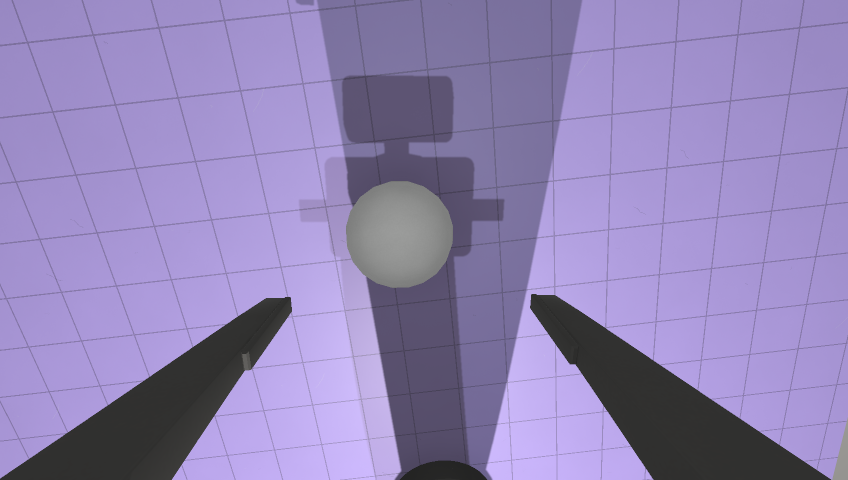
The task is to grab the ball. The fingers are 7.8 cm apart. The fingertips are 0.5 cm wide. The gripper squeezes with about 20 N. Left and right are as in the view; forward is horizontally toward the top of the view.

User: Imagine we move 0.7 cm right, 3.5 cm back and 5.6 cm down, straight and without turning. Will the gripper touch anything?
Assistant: No.

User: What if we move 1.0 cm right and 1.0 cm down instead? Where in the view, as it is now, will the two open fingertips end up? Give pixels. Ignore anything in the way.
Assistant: (328, 290) and (547, 288)

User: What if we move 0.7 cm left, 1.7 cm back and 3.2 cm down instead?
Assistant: (304, 307) and (488, 305)
